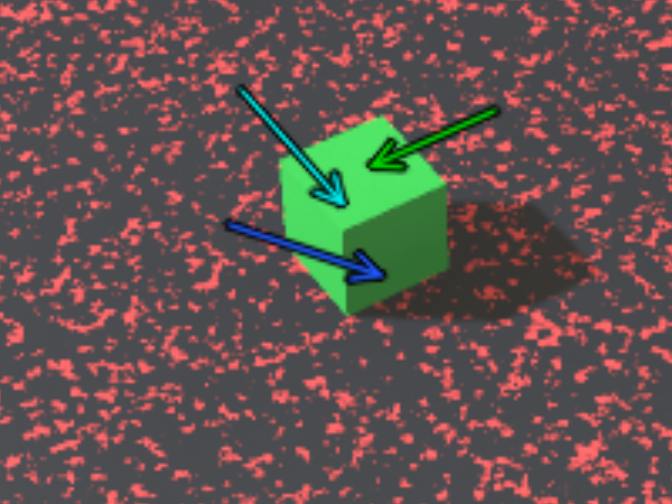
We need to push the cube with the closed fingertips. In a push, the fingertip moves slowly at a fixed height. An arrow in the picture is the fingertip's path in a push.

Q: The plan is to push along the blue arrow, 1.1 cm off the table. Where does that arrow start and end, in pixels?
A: From [228, 224] to [379, 274]

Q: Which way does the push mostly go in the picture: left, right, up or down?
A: right

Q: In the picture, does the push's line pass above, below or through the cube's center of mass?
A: Below it

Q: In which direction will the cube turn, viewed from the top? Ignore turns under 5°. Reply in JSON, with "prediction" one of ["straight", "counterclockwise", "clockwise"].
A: {"prediction": "counterclockwise"}
